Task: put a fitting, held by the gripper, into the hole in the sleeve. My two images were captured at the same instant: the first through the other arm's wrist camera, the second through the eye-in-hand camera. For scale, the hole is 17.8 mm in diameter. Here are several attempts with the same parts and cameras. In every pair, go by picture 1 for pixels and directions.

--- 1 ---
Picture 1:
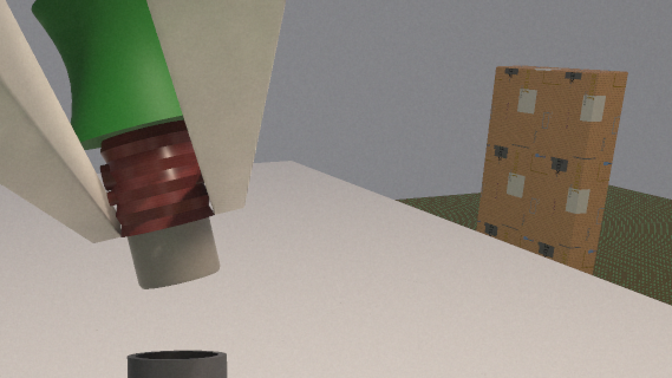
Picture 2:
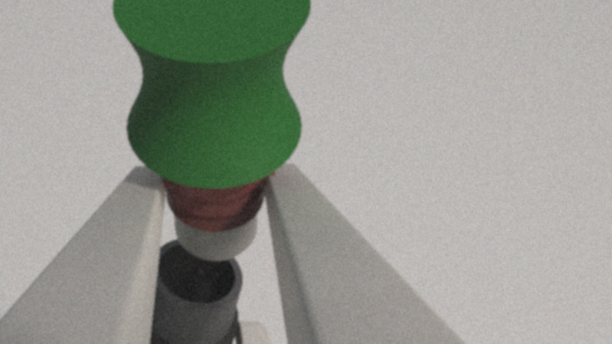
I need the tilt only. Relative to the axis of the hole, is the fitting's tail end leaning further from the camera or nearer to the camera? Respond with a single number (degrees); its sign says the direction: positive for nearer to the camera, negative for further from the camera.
7
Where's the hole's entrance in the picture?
(176, 354)

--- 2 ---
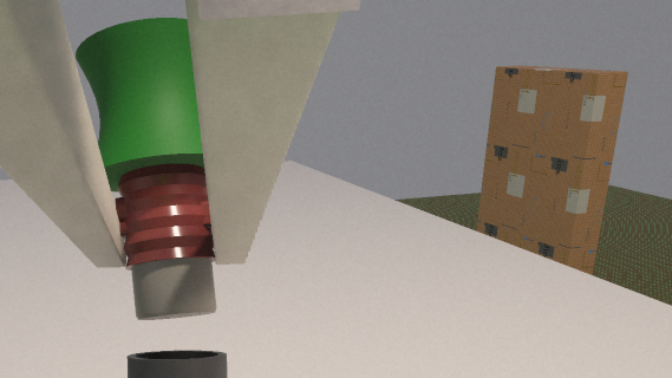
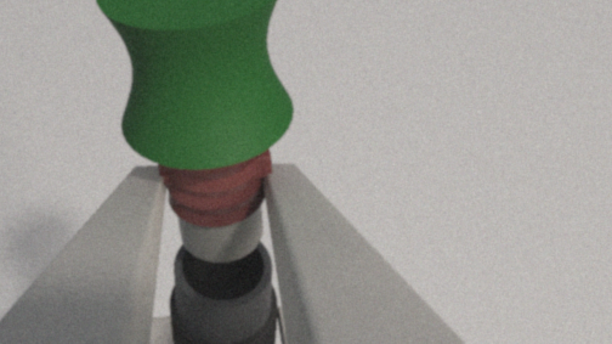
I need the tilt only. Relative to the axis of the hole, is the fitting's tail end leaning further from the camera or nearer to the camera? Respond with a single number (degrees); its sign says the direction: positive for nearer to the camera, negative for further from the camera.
-6
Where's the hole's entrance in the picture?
(176, 354)

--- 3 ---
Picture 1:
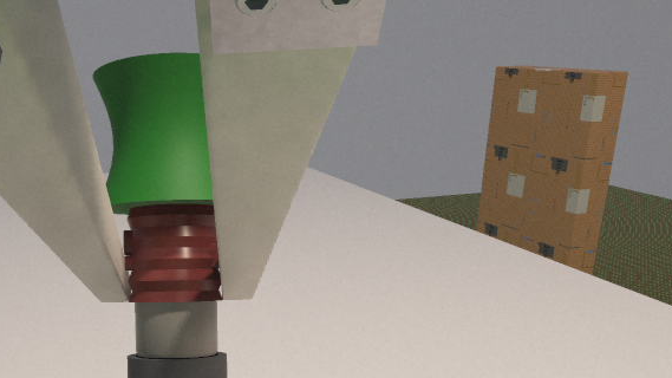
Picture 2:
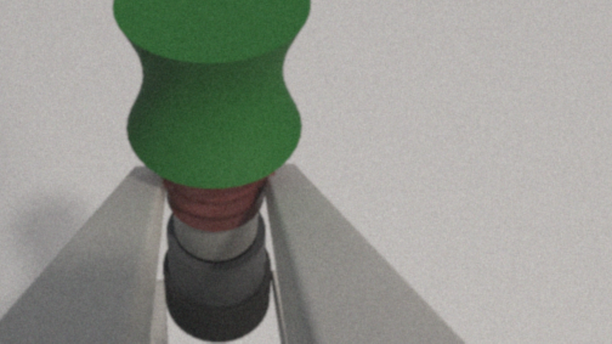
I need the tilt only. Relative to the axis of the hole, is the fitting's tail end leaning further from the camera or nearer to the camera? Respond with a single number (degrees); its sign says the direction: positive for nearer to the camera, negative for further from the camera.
0
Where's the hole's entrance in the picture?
(176, 354)

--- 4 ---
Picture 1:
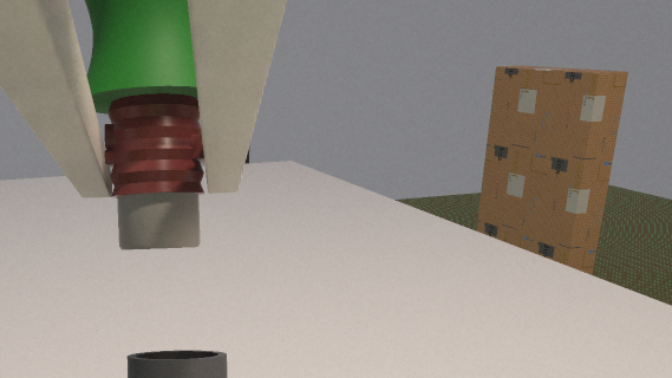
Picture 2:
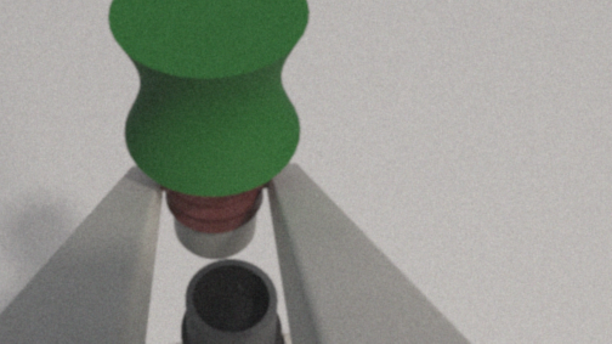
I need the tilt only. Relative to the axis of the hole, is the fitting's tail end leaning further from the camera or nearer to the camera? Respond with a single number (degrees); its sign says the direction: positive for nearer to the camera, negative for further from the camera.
3
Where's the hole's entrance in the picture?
(176, 354)

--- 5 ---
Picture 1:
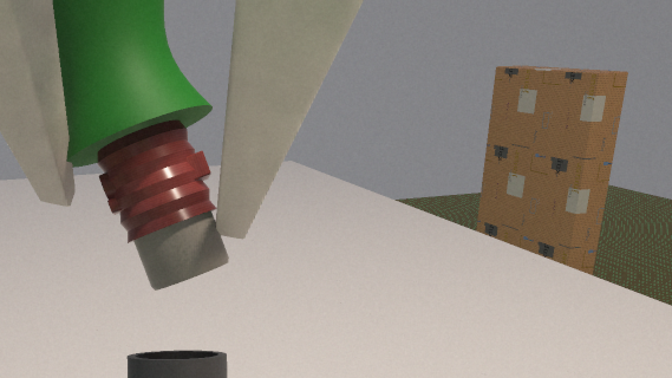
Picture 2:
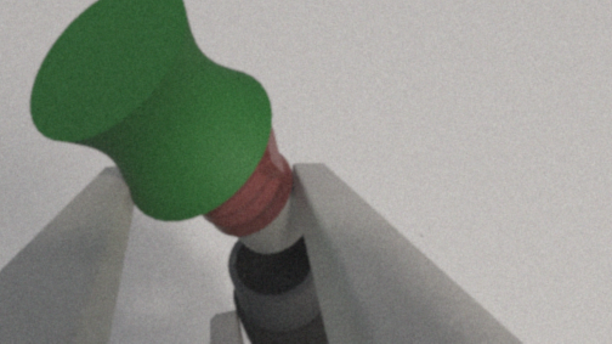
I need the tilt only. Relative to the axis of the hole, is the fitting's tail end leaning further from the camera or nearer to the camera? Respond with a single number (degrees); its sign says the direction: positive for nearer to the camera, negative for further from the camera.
3
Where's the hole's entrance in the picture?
(176, 354)

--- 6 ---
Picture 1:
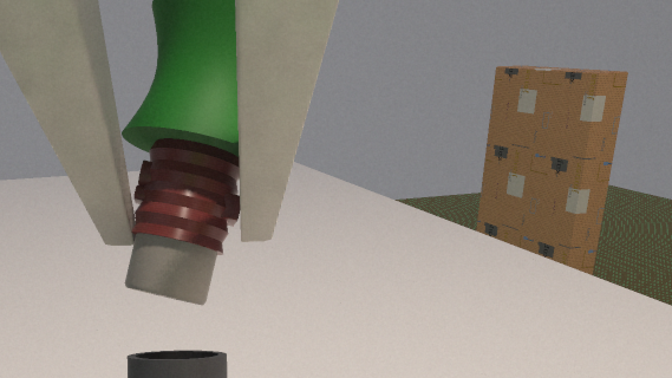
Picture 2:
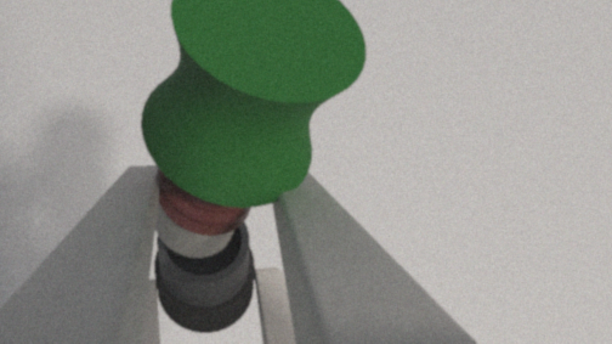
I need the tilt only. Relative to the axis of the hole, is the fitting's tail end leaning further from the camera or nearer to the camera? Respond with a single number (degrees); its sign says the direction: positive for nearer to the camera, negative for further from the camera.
-2
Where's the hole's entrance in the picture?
(176, 354)
